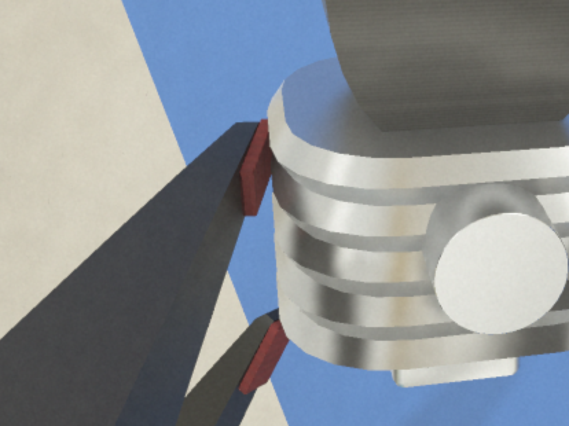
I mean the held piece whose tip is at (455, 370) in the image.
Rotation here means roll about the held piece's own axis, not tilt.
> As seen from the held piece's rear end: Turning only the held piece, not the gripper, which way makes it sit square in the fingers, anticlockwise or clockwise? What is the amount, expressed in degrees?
11° clockwise
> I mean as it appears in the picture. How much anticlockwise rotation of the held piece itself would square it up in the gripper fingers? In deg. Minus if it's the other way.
-11
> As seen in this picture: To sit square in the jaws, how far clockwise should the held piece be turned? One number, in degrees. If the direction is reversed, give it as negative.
11
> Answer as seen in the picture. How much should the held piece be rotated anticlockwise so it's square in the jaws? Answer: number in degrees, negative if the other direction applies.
-11
